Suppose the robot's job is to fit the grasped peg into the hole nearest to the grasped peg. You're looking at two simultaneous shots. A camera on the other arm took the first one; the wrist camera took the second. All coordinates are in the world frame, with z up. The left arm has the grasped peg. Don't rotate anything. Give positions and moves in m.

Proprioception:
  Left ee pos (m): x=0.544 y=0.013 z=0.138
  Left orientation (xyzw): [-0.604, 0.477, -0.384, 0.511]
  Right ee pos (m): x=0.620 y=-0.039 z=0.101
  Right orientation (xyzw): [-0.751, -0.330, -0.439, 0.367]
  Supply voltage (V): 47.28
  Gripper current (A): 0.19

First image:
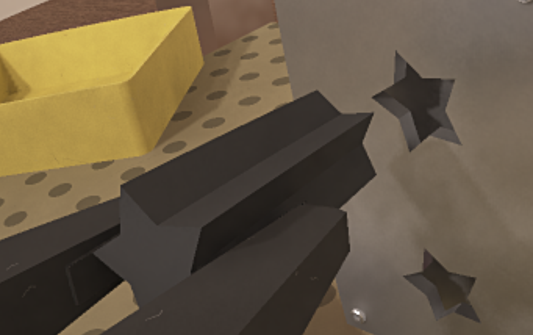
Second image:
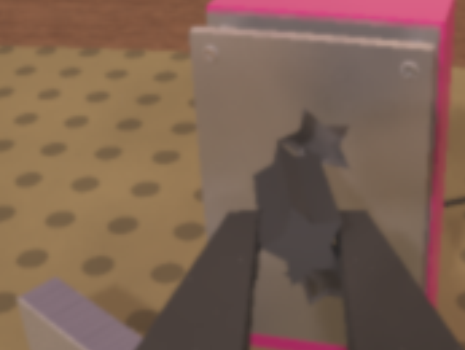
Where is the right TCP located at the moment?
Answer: x=0.620 y=-0.039 z=0.101
